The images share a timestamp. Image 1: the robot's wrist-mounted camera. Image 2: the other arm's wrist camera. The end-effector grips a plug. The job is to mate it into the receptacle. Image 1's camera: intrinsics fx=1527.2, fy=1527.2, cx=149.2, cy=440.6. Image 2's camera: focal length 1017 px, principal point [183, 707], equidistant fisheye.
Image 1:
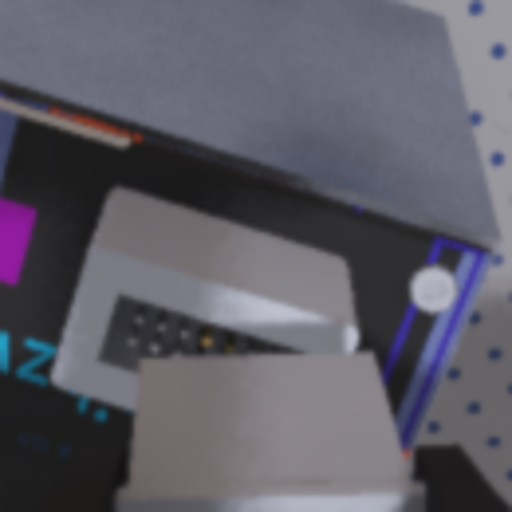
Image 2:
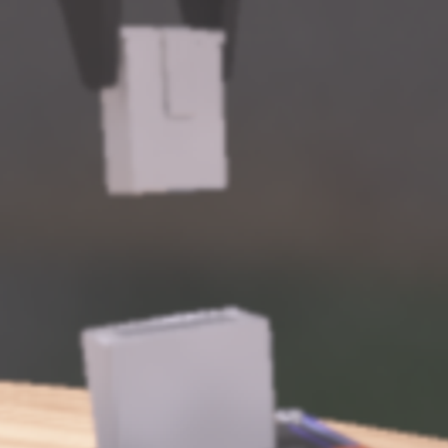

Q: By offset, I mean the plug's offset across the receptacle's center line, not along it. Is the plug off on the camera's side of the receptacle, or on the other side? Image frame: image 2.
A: the other side
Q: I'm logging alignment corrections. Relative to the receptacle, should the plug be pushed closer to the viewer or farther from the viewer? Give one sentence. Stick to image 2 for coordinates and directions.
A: It should be pushed closer to the viewer.
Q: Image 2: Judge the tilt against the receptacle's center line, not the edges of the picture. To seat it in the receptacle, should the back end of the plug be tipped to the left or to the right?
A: left
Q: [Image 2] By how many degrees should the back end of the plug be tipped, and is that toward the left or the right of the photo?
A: 2.1°, toward the left.
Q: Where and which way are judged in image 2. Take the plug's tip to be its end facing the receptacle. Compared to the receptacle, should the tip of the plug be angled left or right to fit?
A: Right.
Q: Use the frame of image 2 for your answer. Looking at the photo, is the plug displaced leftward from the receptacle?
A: No
